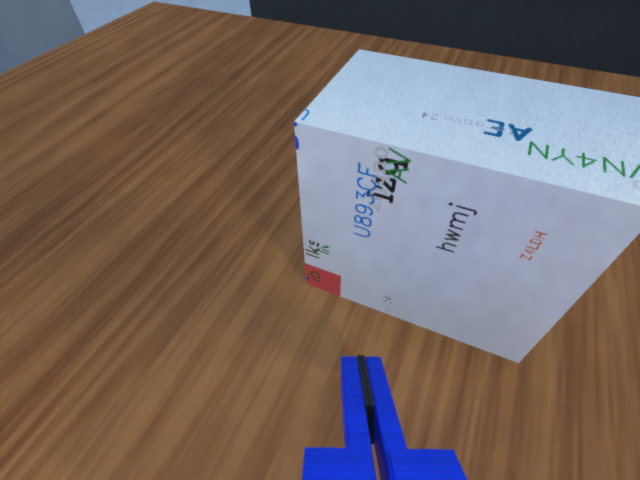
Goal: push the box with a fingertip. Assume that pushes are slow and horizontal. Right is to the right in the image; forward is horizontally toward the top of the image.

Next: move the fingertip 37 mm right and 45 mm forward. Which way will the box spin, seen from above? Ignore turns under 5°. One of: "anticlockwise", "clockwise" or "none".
anticlockwise
